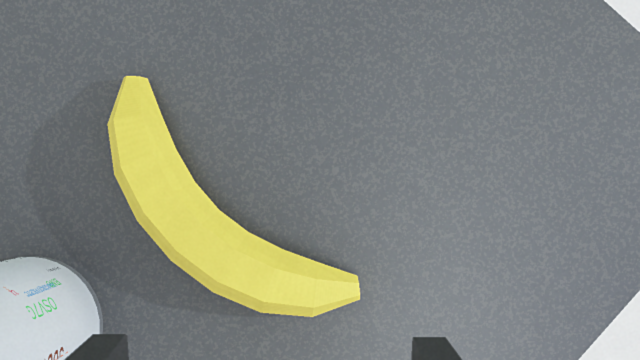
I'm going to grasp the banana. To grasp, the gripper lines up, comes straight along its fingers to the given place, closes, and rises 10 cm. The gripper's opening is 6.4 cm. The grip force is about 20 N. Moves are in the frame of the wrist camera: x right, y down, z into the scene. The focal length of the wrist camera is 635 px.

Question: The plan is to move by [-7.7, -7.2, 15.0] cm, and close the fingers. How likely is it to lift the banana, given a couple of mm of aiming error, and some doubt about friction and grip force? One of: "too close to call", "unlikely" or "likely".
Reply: too close to call
